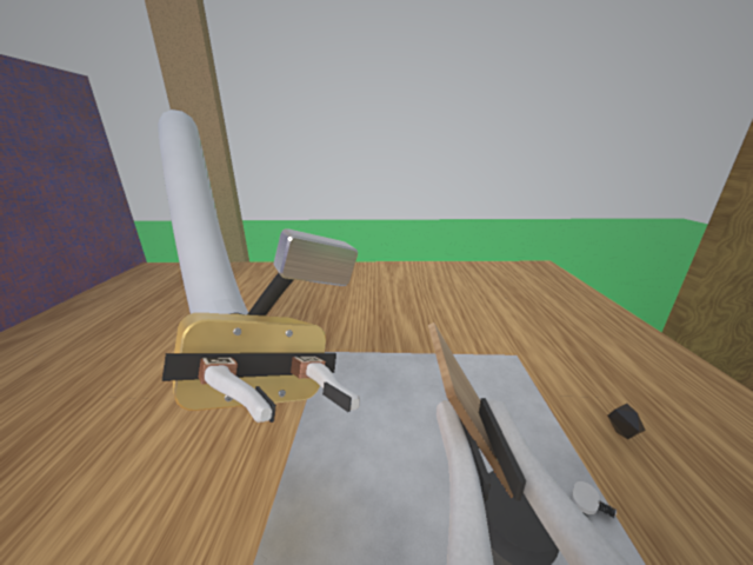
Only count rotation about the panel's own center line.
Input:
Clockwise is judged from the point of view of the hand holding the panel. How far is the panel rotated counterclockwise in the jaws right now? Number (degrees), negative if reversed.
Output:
+31

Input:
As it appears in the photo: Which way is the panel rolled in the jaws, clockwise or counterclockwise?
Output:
counterclockwise
